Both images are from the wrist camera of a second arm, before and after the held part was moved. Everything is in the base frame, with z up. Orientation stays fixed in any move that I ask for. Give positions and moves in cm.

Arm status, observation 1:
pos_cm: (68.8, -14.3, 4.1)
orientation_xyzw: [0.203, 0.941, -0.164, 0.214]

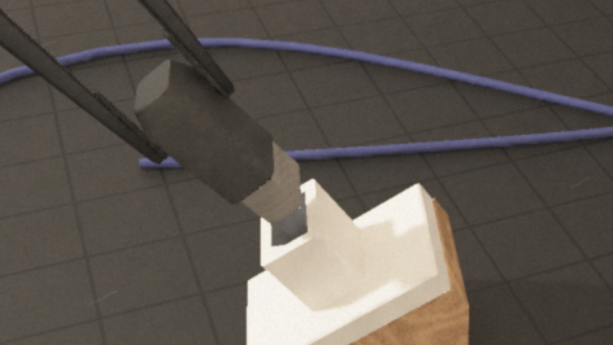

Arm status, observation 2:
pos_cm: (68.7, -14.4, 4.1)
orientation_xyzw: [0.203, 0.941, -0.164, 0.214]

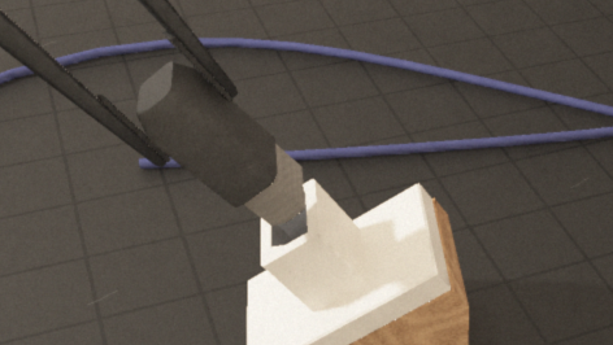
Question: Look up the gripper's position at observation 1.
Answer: (68.8, -14.3, 4.1)
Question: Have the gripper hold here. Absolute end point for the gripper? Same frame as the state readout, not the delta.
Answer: (68.7, -14.4, 4.1)
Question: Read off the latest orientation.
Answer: [0.203, 0.941, -0.164, 0.214]
